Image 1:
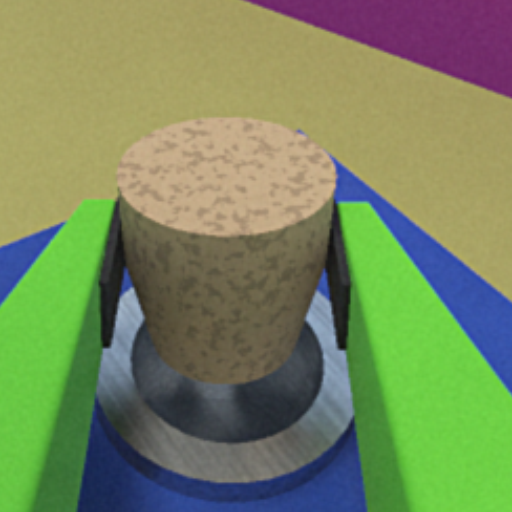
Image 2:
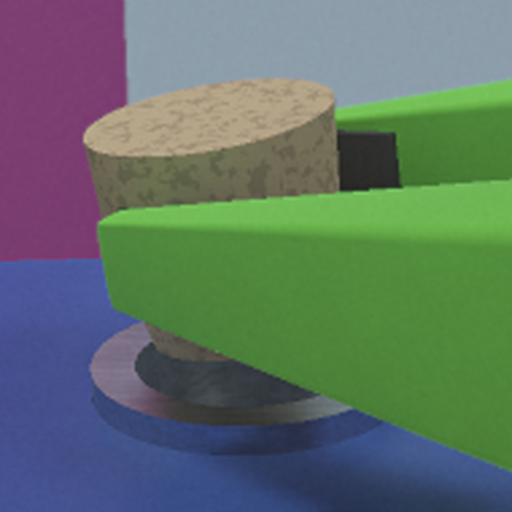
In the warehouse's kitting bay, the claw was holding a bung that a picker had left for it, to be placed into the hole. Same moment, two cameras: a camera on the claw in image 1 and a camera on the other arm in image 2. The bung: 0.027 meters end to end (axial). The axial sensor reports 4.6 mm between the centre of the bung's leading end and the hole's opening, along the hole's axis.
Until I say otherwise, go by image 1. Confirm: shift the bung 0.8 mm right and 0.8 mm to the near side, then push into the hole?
Not yet. Swing the bung's rear end 3 degrees right and 7 degrees to the near side, pivoting on its leading end. Then make that move, and push it straight in.
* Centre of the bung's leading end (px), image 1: (224, 328)
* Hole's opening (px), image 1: (227, 355)
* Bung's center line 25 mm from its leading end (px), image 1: (226, 183)
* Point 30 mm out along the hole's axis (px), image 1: (241, 198)
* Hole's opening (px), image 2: (248, 360)
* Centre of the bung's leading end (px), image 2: (238, 327)
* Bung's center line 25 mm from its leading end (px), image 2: (210, 134)
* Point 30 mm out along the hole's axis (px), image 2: (245, 129)
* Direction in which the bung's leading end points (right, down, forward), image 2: [0.18, 0.86, 0.48]
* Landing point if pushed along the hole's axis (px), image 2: (239, 361)
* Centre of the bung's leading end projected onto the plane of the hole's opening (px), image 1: (222, 350)
